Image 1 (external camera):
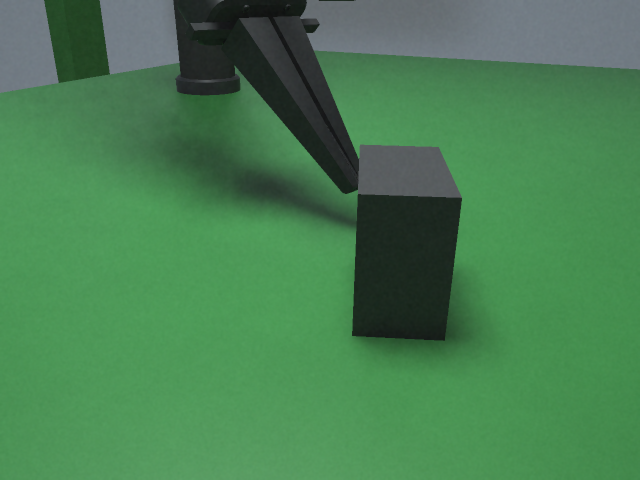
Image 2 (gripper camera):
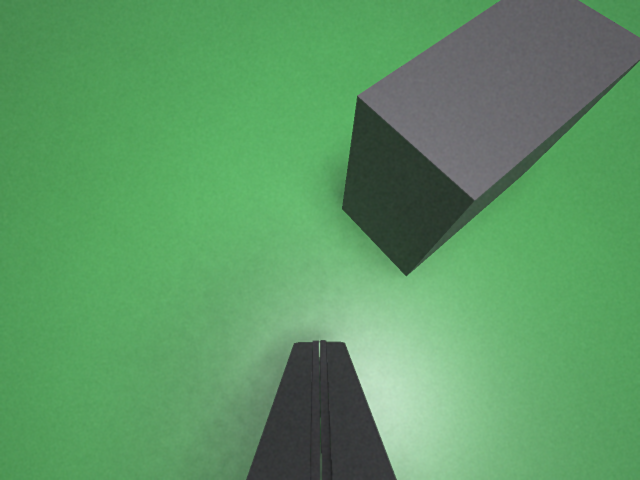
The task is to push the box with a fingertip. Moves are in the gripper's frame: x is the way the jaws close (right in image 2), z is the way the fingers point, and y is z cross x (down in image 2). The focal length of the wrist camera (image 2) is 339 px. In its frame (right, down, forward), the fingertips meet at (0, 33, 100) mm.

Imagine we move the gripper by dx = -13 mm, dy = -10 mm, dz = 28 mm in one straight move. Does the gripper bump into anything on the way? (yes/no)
no

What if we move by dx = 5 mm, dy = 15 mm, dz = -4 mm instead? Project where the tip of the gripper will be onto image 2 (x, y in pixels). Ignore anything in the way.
(337, 400)

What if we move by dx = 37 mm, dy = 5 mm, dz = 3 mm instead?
(438, 356)

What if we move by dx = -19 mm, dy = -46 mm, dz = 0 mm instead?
(240, 203)

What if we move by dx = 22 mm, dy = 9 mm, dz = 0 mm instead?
(393, 374)

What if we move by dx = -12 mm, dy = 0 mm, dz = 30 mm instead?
(286, 296)
